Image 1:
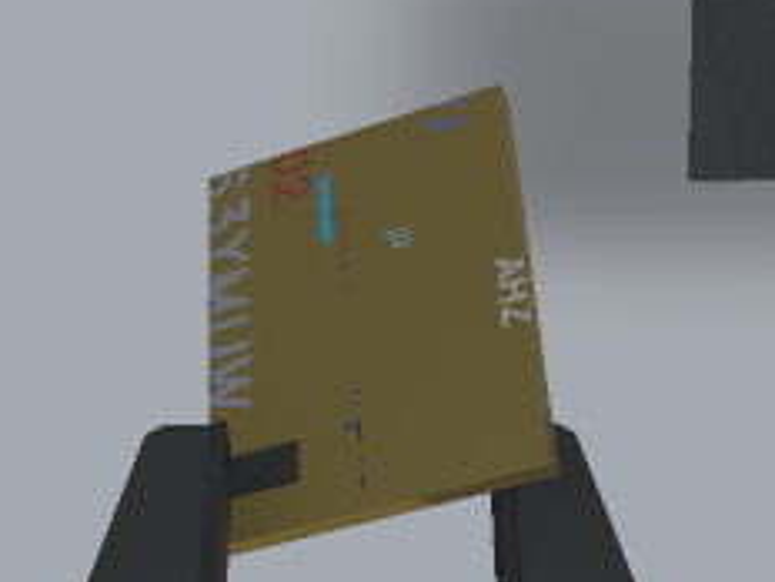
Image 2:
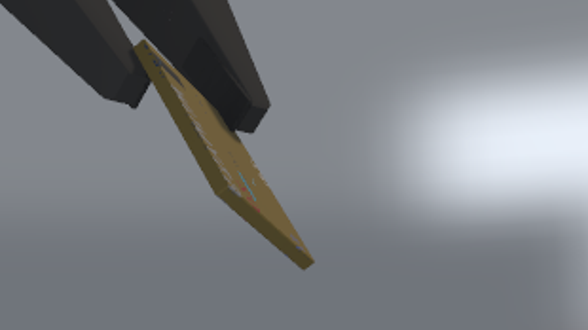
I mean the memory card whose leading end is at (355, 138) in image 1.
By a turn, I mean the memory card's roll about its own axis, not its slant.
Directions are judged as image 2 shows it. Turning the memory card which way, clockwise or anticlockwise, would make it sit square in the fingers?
Anticlockwise

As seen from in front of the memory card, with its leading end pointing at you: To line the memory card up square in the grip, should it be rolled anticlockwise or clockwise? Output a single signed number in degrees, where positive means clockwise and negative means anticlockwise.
-23

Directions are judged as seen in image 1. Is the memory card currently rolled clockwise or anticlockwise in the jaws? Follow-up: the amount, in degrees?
Anticlockwise, 23°

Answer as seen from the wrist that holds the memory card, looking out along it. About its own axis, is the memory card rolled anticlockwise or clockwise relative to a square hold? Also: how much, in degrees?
Anticlockwise, 23°
